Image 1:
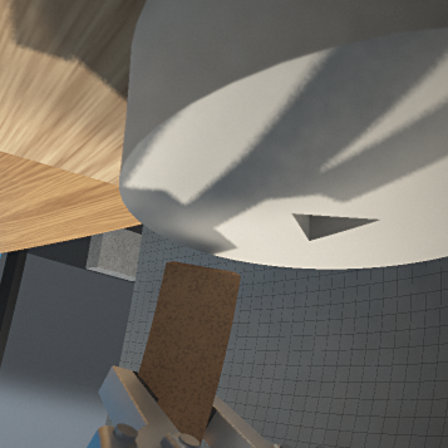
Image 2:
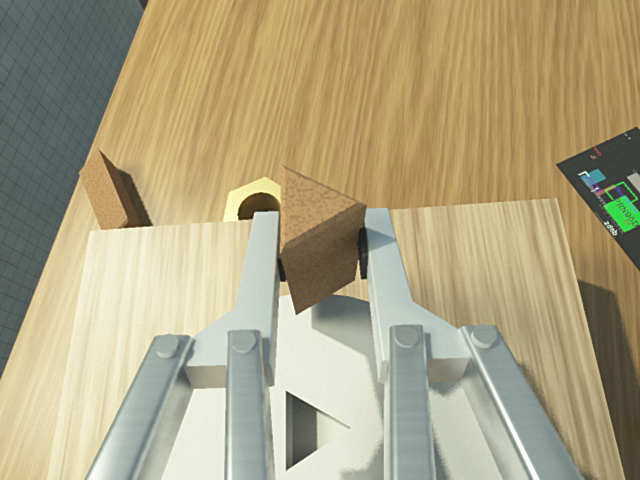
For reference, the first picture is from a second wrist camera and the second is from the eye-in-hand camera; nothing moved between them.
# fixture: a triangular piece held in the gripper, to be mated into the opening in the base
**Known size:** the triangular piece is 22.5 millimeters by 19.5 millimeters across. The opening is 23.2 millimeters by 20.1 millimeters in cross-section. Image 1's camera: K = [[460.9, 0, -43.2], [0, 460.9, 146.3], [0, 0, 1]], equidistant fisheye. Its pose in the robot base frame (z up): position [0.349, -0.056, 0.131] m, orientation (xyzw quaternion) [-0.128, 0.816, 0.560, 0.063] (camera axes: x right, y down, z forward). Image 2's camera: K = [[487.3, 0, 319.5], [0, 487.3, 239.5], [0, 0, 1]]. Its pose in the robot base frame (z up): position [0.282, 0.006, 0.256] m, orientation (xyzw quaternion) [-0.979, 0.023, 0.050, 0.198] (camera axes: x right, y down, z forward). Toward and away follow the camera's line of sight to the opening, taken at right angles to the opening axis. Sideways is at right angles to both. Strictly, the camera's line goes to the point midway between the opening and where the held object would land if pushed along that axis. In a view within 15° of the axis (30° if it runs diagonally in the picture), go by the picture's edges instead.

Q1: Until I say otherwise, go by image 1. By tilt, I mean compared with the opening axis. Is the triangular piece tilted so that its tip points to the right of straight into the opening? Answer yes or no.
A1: yes
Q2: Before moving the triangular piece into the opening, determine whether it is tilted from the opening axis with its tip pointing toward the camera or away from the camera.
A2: Away
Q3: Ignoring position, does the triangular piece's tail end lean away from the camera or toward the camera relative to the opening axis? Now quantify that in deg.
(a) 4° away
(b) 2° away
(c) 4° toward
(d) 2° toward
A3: c
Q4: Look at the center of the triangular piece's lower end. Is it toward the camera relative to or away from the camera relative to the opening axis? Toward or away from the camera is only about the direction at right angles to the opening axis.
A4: Away
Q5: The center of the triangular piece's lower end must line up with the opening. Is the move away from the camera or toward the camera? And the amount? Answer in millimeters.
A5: Toward, 30 mm
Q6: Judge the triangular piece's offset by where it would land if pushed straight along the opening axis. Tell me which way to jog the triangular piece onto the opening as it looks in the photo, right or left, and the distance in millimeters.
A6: Right, 34 millimeters
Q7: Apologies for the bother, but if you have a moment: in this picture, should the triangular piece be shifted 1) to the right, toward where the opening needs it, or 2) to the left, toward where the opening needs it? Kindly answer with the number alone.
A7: 1
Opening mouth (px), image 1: [327, 225]
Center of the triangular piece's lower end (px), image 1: [201, 270]
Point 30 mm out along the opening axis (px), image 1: [319, 361]
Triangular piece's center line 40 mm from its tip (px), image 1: [168, 405]
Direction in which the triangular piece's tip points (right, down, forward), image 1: [0.33, -0.87, 0.37]
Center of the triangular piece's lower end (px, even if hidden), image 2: [315, 282]
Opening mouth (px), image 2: [307, 428]
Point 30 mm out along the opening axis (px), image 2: [291, 425]
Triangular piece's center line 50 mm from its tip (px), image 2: [310, 217]
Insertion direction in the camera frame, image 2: [0.11, 0.39, 0.92]
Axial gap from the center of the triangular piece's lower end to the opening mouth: 5 mm
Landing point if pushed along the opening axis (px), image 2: [317, 287]
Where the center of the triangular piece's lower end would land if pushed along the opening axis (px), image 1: [203, 254]
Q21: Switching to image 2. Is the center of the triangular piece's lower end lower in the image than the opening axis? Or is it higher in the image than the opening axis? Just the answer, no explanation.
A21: Higher
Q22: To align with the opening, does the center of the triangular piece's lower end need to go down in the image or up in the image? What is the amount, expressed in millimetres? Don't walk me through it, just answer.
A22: Down, 45 mm
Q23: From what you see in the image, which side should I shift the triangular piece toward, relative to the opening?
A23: The left
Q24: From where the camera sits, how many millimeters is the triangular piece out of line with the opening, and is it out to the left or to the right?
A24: 3 mm, to the right
